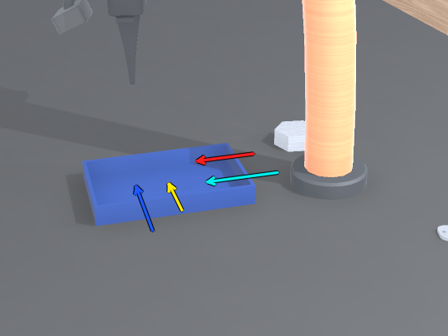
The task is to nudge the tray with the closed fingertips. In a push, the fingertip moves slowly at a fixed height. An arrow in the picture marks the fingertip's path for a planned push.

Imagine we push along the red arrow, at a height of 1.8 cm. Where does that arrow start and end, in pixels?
From (253, 153) to (197, 160)

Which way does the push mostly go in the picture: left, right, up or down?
left

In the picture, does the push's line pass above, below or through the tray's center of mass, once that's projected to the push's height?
Above it

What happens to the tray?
It slides, and turns counterclockwise by about 10° (seen from above).
